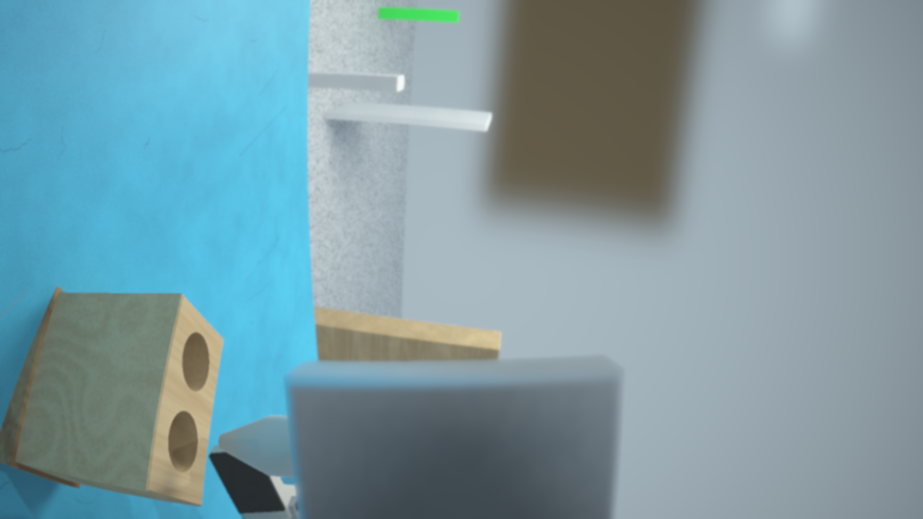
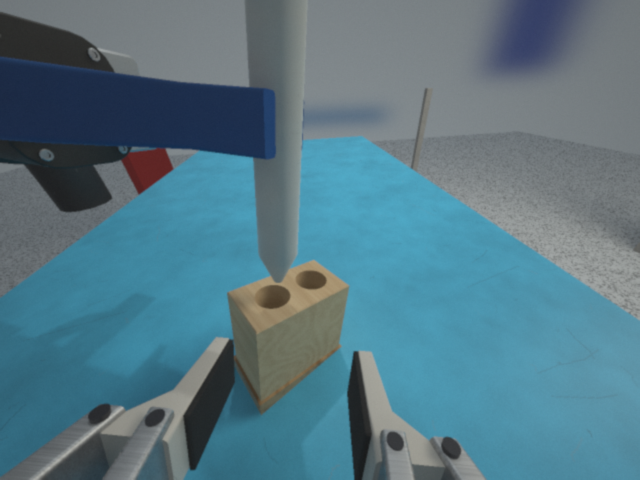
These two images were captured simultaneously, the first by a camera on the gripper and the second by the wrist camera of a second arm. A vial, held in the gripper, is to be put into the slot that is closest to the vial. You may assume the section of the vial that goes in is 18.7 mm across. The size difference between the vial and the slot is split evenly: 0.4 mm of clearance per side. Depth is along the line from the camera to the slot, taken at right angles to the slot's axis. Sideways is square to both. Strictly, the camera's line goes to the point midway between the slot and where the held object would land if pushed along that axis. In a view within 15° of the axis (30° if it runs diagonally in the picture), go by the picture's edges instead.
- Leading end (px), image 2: [278, 280]
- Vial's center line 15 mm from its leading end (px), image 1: [265, 445]
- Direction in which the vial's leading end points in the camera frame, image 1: [-1.00, 0.02, -0.02]
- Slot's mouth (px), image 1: [183, 441]

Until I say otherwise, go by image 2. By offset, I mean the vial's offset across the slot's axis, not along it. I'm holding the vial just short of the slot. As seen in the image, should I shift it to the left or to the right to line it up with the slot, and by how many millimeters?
To the left, 3.0 mm
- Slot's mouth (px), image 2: [272, 296]
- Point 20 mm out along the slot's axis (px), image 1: [240, 447]
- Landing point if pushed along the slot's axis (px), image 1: [188, 438]
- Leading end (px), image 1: [221, 441]
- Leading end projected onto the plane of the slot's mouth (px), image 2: [278, 297]
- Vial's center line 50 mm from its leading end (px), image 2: [277, 184]

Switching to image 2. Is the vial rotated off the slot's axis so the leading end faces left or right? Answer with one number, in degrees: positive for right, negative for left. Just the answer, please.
0

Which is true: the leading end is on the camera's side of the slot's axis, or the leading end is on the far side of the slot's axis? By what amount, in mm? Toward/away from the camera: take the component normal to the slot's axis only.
Camera's side, 1.6 mm

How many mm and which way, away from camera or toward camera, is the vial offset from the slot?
1.6 mm toward the camera.
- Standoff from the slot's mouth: 11.9 mm
